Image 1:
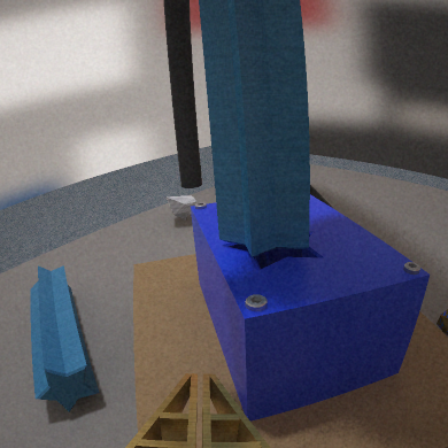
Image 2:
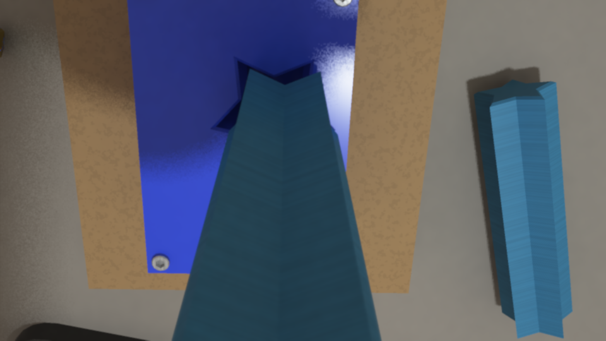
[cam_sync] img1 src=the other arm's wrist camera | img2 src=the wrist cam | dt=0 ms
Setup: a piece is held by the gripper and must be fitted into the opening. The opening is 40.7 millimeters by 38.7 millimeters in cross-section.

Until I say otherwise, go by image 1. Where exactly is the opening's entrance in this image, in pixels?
[275, 243]
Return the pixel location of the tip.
[266, 240]
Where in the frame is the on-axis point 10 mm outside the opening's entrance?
[275, 222]
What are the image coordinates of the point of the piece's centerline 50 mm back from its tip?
[261, 120]
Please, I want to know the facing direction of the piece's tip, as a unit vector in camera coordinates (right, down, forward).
[0.08, 0.89, 0.44]
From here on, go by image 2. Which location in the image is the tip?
[284, 114]
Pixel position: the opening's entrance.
[273, 111]
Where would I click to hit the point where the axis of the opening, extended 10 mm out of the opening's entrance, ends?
[272, 119]
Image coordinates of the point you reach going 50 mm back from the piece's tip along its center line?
[282, 177]
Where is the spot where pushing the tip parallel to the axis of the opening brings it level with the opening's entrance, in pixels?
[284, 113]
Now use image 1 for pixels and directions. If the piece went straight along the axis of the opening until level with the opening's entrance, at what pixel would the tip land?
[266, 244]
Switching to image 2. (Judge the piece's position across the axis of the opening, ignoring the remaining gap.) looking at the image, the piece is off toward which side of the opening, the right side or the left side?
the right side
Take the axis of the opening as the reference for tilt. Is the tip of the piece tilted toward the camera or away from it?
toward
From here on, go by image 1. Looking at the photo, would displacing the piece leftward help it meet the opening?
No
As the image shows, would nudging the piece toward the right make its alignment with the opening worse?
No
